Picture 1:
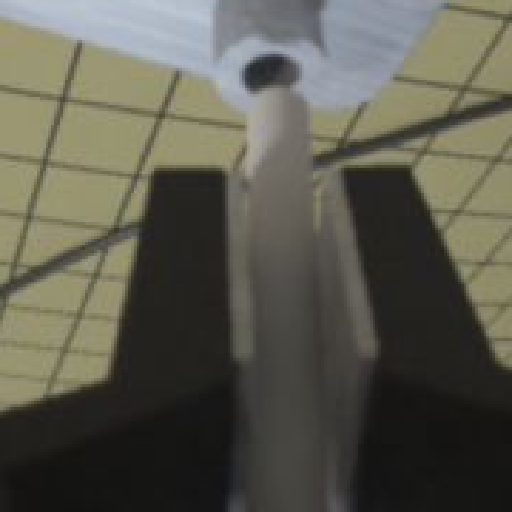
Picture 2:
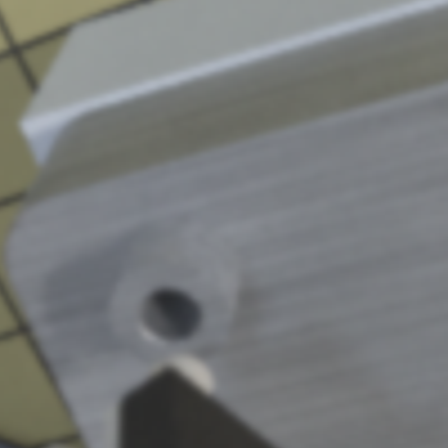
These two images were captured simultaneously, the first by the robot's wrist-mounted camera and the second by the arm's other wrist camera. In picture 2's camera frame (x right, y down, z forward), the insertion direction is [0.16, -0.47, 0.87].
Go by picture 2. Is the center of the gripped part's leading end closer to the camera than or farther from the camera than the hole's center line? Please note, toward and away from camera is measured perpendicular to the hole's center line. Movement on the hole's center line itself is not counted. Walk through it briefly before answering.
Picture 2: tip at (180, 382), hole at (169, 316)
Picture 1: tip at (278, 108), hole at (271, 76)
Let g be the gap along the axis, d the offset away from picture 2's camera, and s the offset to the right in picture 2
s ≈ 2.9 mm
In picture 2 it looks 6.3 mm out along the axis: 0.52 g + 0.86 d - 0.01 s = 6.3
In picture 1 it looks 3.5 mm out along the axis: 0.68 g - 0.35 d - 0.64 s = 3.5
Solving: g = 8.9 mm, d = 2.0 mm
=> Farther

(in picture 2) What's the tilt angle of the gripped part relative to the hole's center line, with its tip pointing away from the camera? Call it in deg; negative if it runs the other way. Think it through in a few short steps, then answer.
If it were straight, the gripped part would be seen about 34° from end-on
It's seen about 32° from end-on
Its tail end leans 34 - 32 = 2° closer to the camera, so its tip points farther from the camera
=> 2

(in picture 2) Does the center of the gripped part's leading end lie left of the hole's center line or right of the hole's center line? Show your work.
Tip at (180, 382), hole at (169, 316)
Gap along the axis ≈ 8.9 mm
Pushed straight in, it lands at (191, 338)
Its miss has a component of 26.6 px right
Scale that way ≈ 9.19 px/mm
Offset = 26.6 / 9.19 = 2.9 mm
=> Right
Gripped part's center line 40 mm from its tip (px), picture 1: (285, 459)
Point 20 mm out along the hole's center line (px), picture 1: (282, 210)
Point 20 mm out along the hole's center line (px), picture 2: (141, 419)
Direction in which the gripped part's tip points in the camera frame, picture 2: [0.13, -0.45, 0.88]
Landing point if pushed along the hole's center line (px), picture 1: (273, 53)
